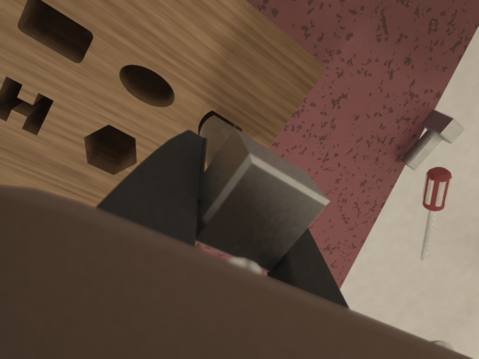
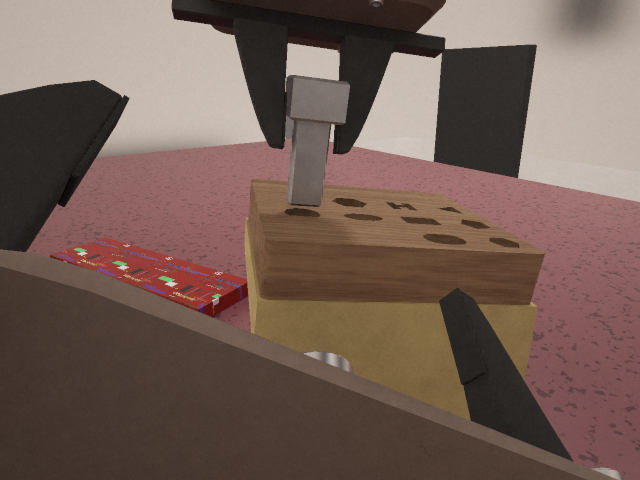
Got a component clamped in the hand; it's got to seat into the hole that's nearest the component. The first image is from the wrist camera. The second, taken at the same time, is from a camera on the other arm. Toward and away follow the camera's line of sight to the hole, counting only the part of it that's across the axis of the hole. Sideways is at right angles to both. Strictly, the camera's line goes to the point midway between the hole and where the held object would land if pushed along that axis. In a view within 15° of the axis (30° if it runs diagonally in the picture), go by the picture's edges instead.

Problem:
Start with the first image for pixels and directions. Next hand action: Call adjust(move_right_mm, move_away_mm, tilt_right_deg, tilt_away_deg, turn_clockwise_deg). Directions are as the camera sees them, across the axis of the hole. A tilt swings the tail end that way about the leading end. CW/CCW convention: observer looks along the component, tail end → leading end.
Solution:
adjust(0.1, 0.0, 0, 0, 0)
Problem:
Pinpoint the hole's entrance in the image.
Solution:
(220, 130)
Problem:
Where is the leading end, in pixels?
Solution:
(222, 134)
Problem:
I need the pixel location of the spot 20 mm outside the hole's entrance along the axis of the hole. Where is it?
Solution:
(231, 154)
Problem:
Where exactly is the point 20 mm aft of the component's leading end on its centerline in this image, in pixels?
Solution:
(233, 160)
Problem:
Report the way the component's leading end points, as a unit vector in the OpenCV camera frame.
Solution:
[-0.21, -0.47, 0.86]
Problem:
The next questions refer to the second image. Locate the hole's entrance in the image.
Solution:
(302, 213)
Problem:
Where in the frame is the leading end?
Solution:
(303, 204)
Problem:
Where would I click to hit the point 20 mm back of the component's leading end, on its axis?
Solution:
(309, 155)
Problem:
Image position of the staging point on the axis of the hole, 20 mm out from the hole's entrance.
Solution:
(308, 164)
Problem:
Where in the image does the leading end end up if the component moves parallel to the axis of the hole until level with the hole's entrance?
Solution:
(302, 213)
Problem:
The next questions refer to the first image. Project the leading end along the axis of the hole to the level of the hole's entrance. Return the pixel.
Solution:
(220, 130)
